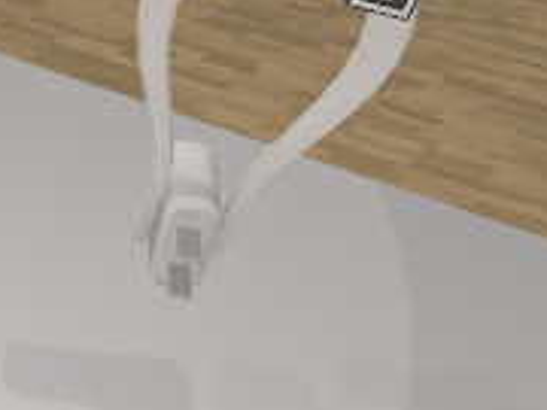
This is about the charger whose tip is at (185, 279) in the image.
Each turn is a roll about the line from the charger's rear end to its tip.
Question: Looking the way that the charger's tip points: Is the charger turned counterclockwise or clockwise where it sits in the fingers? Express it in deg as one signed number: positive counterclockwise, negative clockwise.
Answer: -7
